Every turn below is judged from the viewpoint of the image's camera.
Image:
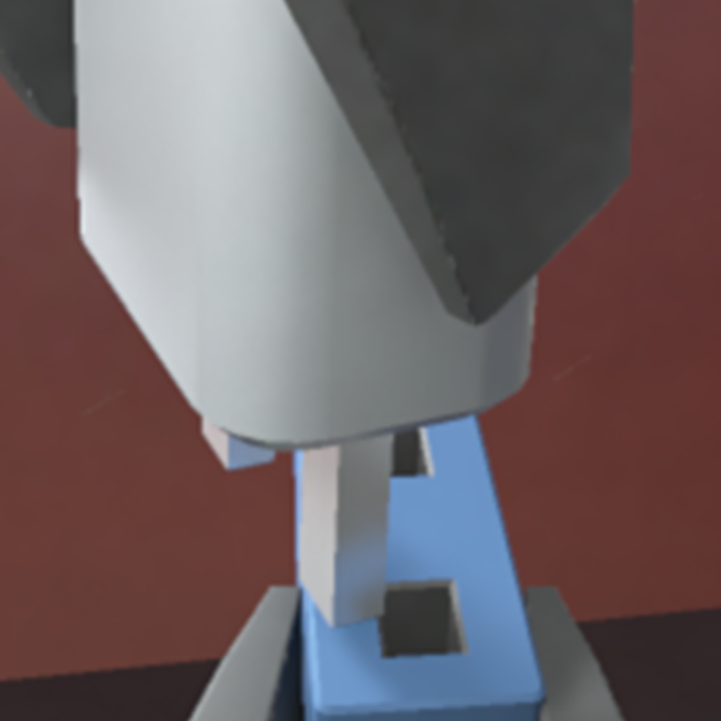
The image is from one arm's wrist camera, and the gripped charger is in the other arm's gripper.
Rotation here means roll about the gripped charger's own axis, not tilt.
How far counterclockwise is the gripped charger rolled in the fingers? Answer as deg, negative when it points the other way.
-20.3
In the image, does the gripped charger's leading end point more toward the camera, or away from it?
away
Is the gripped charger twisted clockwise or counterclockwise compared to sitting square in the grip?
clockwise
